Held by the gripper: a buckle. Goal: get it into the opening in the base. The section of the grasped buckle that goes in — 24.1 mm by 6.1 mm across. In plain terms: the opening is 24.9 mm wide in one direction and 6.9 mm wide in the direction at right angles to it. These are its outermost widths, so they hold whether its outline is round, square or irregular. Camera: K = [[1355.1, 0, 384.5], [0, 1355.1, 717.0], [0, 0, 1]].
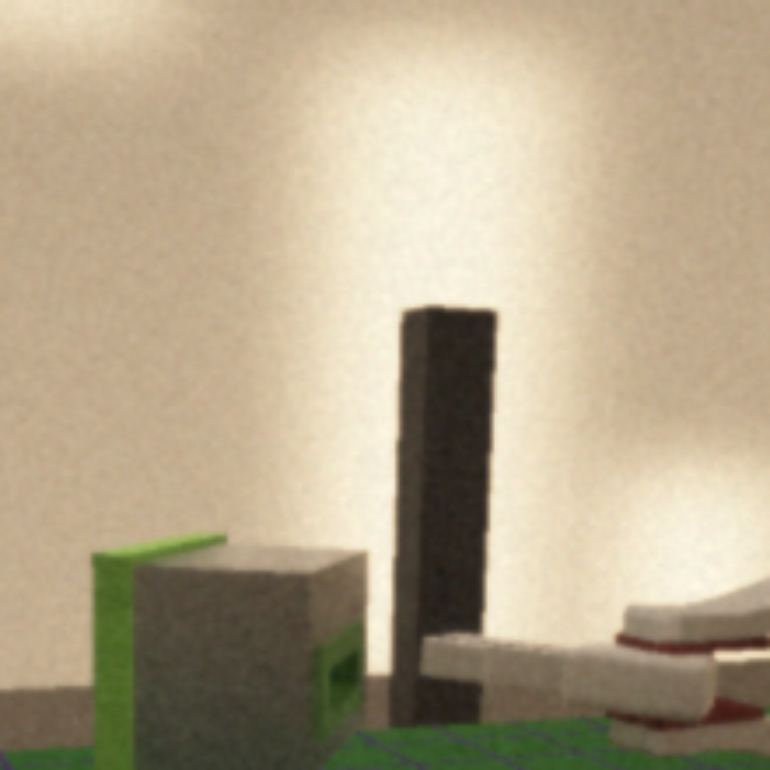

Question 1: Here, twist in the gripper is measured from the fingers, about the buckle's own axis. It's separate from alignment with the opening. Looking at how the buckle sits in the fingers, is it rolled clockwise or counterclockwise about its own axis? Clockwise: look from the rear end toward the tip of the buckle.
Clockwise
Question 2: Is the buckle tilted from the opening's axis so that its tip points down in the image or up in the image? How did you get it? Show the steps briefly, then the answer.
Tip at [438, 652]
30 mm back along its center line: [618, 676]
If it were straight, that would be at [621, 662]
The difference has a component of 13.7 px down in the image
At about 6.19 px/mm, that's 13.7 / 6.19 = 2.2 mm
Its rear end leans asin(2.2 / 30) = 4° that way, so its tip points up in the image
Answer: Up
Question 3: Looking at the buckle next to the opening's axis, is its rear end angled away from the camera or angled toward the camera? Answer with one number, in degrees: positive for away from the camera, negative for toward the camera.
-7
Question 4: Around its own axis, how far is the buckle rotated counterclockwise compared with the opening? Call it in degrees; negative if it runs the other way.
-5
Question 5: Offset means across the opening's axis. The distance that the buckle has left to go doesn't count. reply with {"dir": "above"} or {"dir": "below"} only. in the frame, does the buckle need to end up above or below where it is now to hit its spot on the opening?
{"dir": "below"}
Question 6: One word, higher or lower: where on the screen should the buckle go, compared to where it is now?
lower
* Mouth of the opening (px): [344, 678]
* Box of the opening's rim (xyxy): [328, 647, 359, 713]
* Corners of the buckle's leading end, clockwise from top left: [423, 637], [456, 632], [452, 667], [419, 675]
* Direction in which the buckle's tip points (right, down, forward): [-0.95, -0.14, 0.28]
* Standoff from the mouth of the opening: 15.0 mm
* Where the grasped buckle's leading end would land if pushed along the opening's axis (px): [350, 648]
